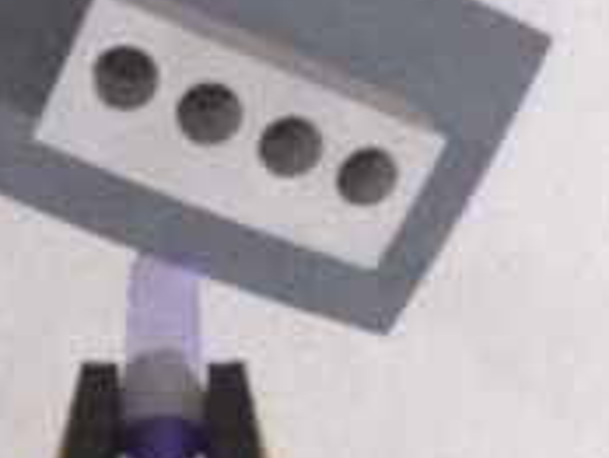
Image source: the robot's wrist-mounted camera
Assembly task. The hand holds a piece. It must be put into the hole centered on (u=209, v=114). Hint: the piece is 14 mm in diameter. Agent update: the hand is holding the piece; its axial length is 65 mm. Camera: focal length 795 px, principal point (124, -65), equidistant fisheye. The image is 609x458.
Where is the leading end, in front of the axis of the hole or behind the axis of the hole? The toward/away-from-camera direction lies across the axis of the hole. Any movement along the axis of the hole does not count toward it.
Behind
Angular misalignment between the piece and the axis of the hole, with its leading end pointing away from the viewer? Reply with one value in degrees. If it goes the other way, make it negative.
-6
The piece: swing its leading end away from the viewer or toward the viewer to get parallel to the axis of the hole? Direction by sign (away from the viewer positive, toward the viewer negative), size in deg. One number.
6
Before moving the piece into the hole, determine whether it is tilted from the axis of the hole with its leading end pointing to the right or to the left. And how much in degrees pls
0°
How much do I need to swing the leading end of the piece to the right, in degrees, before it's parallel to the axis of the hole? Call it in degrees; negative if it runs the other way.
0
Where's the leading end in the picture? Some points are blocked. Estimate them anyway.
(163, 271)
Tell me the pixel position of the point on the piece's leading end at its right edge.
(193, 269)
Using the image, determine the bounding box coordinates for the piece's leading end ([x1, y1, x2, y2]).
[133, 247, 193, 294]
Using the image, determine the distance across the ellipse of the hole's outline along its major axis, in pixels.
69 px
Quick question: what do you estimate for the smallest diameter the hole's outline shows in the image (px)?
64 px
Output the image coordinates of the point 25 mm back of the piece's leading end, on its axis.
(162, 349)
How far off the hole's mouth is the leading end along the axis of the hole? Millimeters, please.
Can't tell exactly from this far: about 40 to 61 mm. A closer look would settle it.
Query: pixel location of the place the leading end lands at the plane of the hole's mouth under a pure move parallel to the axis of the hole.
(163, 189)
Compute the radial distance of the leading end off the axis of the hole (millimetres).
23.8 mm
